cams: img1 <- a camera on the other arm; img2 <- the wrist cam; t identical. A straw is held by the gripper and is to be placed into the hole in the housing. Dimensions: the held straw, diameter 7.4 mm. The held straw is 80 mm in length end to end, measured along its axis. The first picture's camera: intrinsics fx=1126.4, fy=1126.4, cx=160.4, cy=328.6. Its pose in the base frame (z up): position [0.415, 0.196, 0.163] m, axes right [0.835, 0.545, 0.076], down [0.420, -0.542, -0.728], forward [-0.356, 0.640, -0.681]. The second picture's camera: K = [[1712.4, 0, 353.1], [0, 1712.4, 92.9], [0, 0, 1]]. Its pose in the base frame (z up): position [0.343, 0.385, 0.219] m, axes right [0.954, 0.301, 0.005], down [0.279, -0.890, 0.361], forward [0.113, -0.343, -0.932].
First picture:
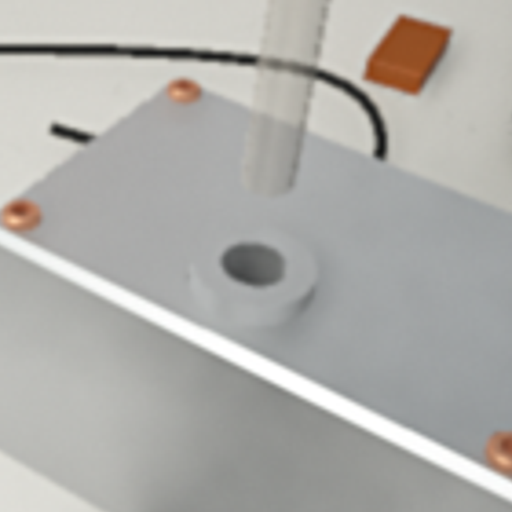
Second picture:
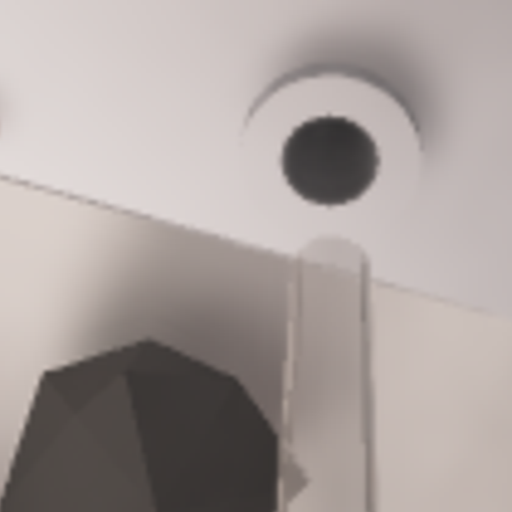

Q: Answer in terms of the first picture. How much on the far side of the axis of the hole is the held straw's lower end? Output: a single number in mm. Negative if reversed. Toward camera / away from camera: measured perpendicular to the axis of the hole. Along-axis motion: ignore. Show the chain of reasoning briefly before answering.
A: The first picture: tip at (267, 180), hole at (254, 264)
The second picture: tip at (331, 271), hole at (330, 161)
Let g be the gap along the axis, d the offset away from the first picture's camera, and s the offset to the right in the first picture
s ≈ -0.1 mm
In the first picture it looks 11.5 mm out along the axis: 0.78 g + 0.63 d = 11.5
In the second picture it looks 10.4 mm out along the axis: 0.4 g - 0.91 d - 0.12 s = 10.4
Solving: g = 17.7 mm, d = -3.6 mm
Final answer: -3.6
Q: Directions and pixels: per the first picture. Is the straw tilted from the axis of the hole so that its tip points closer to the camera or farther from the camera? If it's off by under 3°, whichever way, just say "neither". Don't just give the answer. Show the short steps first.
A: Tip at (267, 180)
20 mm back along its center line: (290, 49)
If it were straight, that would be at (290, 49)
The difference has a component of 0.0 px farther from the camera
At about 3.94 px/mm, that's 0.0 / 3.94 = 0.0 mm
Its back end leans asin(0.0 / 20) = 0° that way
Final answer: neither
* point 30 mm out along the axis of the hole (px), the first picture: (284, 89)
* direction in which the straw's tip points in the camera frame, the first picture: [-0.08, 0.73, 0.68]
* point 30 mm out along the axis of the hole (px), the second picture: (327, 298)
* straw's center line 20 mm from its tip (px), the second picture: (329, 380)
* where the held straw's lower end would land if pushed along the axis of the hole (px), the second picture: (332, 193)
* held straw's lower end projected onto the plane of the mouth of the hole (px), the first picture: (251, 279)
